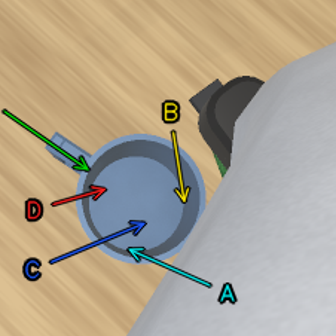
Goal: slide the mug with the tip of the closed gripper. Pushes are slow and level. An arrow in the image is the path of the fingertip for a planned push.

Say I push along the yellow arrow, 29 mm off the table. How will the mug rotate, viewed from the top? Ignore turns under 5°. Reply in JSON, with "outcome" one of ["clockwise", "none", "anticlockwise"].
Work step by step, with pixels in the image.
The push goes from [173, 132] to [184, 200].
In the image, it goes mostly down.
The center of mass is at [130, 196].
The push's line passes right of the center of mass.
Pushing down, right of the center of mass, turns it clockwise.
Answer: {"outcome": "clockwise"}
